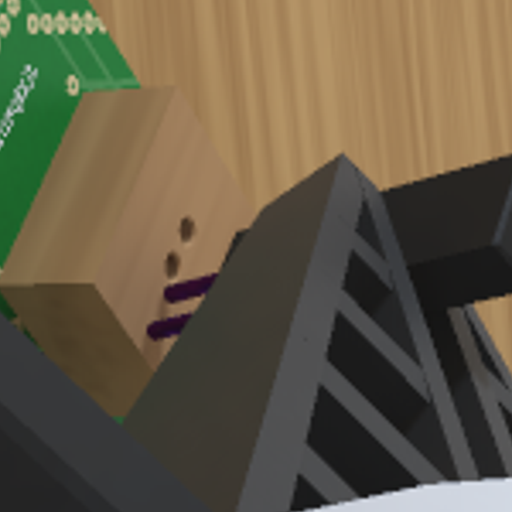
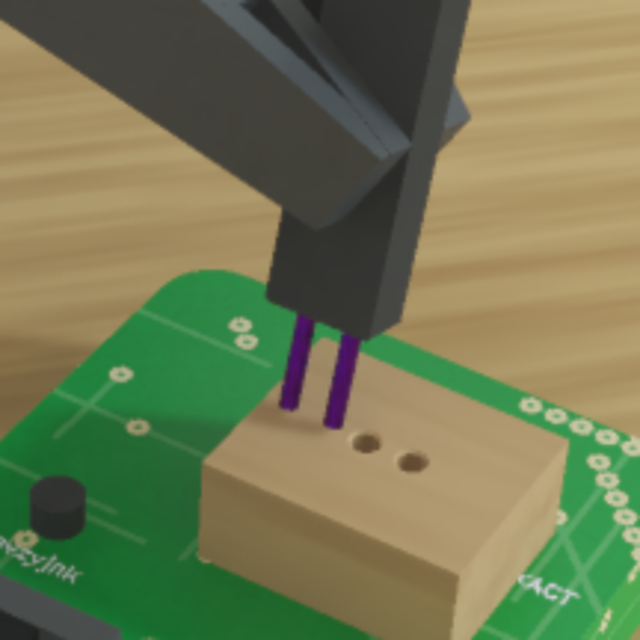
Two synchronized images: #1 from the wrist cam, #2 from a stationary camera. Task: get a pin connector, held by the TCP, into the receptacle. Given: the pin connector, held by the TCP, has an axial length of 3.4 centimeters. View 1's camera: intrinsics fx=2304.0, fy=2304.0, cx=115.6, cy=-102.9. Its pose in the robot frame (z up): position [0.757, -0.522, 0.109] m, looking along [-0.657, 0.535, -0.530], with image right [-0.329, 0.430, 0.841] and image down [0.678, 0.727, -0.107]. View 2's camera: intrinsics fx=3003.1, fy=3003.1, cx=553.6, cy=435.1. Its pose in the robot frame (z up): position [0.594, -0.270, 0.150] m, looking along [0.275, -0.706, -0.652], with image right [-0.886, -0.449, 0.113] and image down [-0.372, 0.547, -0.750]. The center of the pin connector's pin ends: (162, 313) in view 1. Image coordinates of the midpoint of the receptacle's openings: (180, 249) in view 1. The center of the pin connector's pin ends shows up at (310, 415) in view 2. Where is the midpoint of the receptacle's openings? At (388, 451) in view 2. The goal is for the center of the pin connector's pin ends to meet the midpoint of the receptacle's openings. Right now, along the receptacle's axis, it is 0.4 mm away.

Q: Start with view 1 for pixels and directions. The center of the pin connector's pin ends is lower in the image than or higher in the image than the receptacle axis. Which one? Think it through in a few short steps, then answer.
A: Leading end at (162, 313), receptacle at (180, 249)
Gap along the axis ≈ 0.4 mm
Pushed straight in, it lands at (157, 313)
Its miss has a component of 63.5 px down in the image
Scale that way ≈ 13.48 px/mm
Offset = 63.5 / 13.48 = 4.7 mm
=> lower
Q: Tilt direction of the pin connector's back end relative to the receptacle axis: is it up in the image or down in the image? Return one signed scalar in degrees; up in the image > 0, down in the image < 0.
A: 10
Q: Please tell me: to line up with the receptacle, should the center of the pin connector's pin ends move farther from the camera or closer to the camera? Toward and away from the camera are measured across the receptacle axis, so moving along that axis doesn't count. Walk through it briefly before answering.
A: View 1: leading end at (162, 313), receptacle at (180, 249)
View 2: leading end at (310, 415), receptacle at (388, 451)
Let g be the gap along the axis, d the offset away from view 1's camera, and s the offset downward in view 1
s ≈ 4.7 mm
In view 1 it looks -1.6 mm out along the axis: 0.86 g + 0.52 d - 0.01 s = -1.6
In view 2 it looks 1.8 mm out along the axis: 0.75 g - 0.64 d - 0.16 s = 1.8
Solving: g = 0.4 mm, d = -3.6 mm
=> farther
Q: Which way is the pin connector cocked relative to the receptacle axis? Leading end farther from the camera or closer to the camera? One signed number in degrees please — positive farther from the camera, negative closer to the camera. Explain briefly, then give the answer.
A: If it were straight, the pin connector would be seen about 58° from end-on
It's seen about 45° from end-on
Its back end leans 58 - 45 = 13° closer to the camera, so its leading end points farther from the camera
=> 13
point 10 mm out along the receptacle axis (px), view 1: (296, 245)
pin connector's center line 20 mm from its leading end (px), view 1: (363, 261)
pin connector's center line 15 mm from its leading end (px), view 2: (353, 212)
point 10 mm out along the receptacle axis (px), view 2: (400, 335)
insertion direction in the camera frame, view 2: [-0.11, 0.75, 0.65]
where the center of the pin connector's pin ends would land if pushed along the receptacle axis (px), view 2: (310, 420)
